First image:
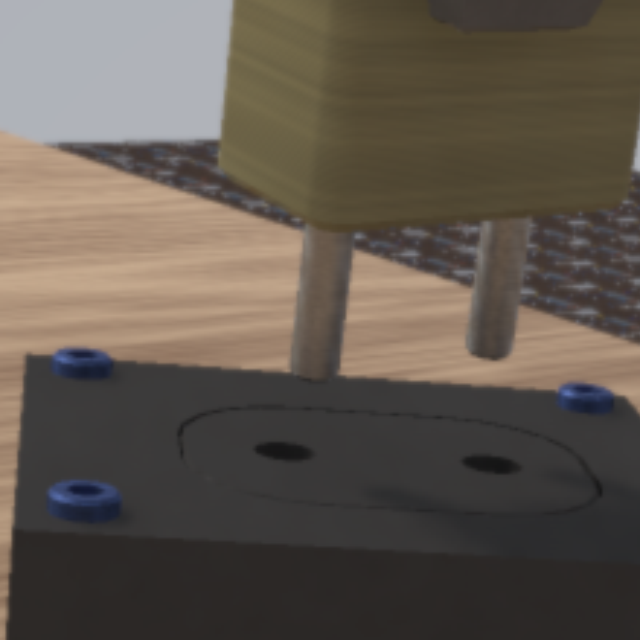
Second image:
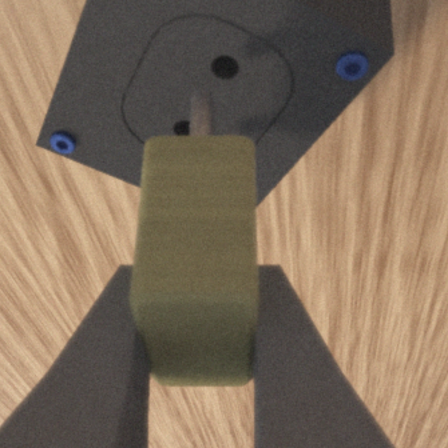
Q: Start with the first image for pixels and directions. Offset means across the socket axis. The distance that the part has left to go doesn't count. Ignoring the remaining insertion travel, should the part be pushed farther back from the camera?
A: Yes.

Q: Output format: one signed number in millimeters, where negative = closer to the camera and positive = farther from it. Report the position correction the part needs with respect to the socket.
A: 1.4

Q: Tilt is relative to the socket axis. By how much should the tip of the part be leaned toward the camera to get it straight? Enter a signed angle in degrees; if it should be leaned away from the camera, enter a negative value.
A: 6°

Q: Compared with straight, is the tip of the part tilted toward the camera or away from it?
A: The tip is tilted 6° away from the camera.

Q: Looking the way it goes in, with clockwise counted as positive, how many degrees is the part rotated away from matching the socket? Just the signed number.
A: -28

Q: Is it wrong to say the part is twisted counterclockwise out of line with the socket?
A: No
